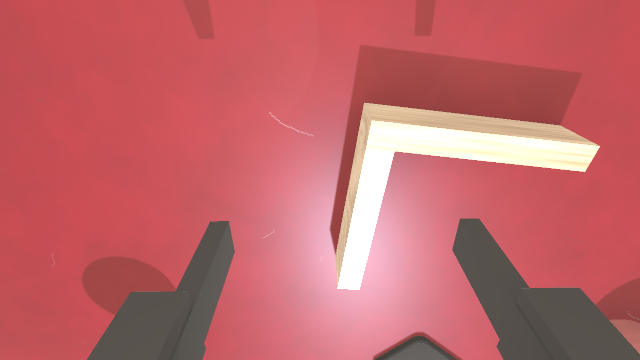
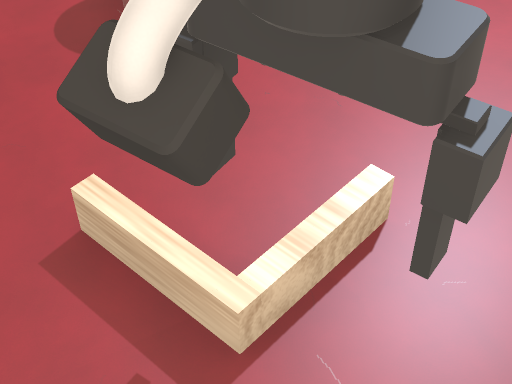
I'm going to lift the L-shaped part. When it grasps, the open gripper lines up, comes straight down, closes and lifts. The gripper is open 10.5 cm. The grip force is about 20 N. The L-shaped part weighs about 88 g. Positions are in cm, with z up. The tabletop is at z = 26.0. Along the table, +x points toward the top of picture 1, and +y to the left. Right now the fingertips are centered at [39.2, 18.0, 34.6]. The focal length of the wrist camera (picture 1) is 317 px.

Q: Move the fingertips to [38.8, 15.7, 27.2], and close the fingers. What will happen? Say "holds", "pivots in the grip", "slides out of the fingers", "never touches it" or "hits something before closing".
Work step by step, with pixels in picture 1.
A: Open fingertips: [291, 170] and [446, 168]
Their height above the table: 1.2 cm
Way in: clear.
The fingers overlap it by 2.3 cm from their tips.
Width at the pads: 1.8 cm
Once gripped, the pads press on it head-on.
Weight: about 88 g
Center of mass: [415, 174], 3.2 cm horizontally from the middle of where it's gripped
The pads can hold that.
Answer: holds

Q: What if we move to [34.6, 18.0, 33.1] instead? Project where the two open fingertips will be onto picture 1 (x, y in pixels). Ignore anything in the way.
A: [249, 281] and [429, 279]

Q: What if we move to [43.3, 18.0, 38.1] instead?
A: [186, 205] and [526, 201]

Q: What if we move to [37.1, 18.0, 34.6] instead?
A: [237, 268] and [447, 266]
